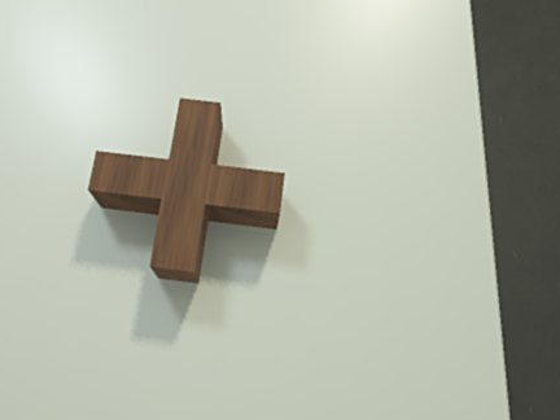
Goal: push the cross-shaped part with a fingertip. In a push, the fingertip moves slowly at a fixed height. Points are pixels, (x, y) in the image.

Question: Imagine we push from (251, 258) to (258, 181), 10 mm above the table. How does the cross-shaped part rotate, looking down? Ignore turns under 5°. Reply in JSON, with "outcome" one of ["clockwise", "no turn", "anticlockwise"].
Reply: {"outcome": "anticlockwise"}
